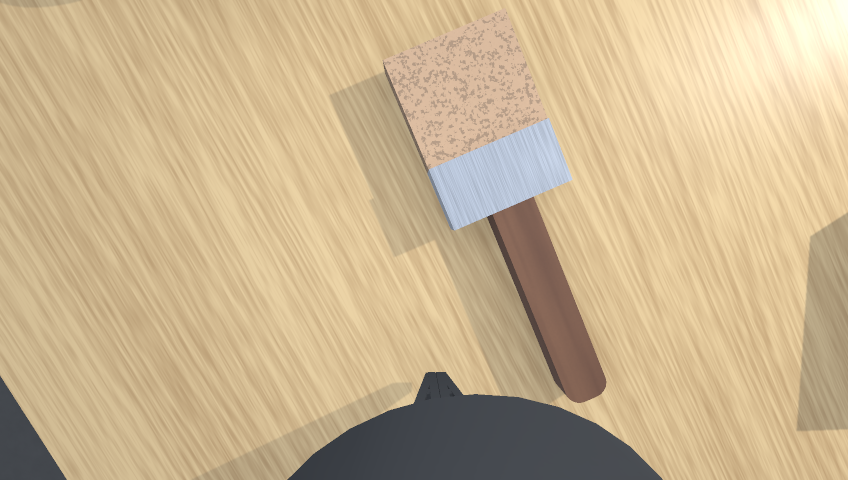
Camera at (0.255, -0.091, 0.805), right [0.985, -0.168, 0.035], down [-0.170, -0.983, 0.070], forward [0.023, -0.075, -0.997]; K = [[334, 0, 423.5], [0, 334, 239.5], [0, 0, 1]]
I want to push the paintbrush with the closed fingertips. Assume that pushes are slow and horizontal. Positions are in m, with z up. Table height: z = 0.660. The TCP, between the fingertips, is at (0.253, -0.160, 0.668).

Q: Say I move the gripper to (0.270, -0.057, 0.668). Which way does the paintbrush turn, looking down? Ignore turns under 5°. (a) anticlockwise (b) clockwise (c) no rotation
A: b
